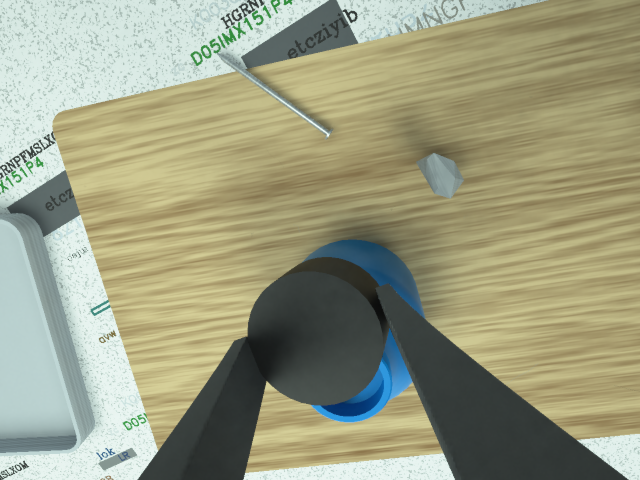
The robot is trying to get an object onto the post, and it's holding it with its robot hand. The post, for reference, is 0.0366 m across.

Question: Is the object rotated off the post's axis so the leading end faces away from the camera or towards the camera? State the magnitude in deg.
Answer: Away, 5 deg

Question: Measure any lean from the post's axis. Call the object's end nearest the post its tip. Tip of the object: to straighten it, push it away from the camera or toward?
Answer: Toward

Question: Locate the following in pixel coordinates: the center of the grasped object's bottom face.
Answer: [329, 316]

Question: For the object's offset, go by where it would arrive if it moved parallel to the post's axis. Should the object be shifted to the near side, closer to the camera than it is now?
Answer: No

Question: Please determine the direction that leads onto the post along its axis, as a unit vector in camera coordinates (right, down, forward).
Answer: [0.10, -0.26, 0.96]

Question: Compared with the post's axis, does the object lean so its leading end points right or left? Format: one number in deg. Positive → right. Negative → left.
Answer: 8

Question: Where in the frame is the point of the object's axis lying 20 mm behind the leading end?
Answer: [315, 336]

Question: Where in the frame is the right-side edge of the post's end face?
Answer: [390, 390]

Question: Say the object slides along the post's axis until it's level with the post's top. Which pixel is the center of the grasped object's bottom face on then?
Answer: [333, 294]

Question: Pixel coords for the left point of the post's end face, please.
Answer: [303, 378]

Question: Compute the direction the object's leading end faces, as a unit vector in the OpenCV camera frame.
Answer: [0.23, -0.15, 0.96]

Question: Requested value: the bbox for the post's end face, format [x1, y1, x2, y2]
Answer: [303, 344, 390, 422]

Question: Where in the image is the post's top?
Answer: [346, 384]

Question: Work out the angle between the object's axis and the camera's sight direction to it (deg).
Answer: 22 deg

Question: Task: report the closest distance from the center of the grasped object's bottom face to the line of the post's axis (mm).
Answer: 38.5 mm
